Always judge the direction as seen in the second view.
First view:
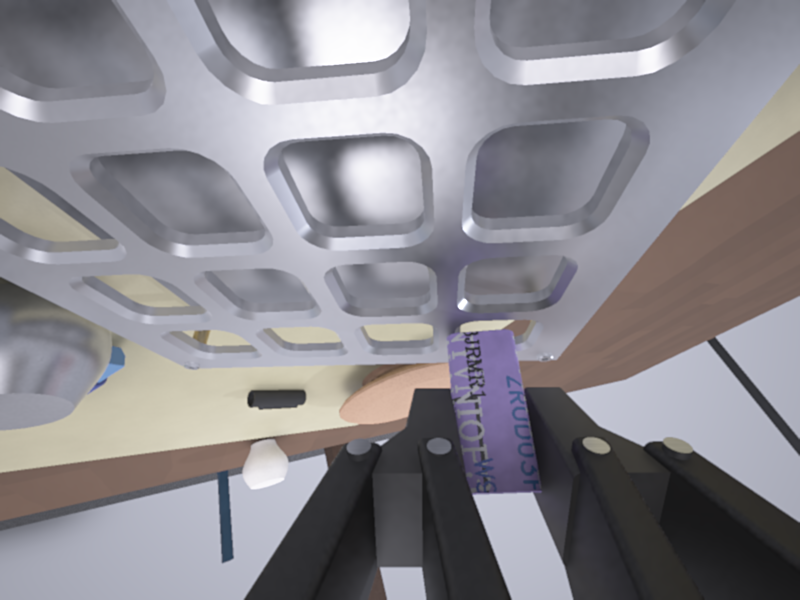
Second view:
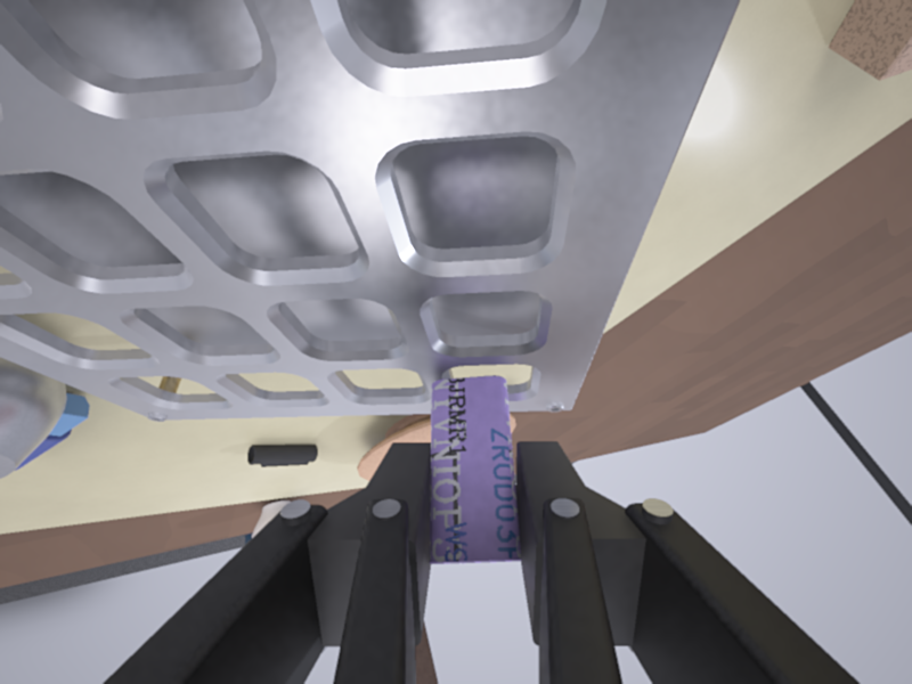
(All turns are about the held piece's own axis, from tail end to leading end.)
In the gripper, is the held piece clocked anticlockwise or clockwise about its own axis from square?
Anticlockwise
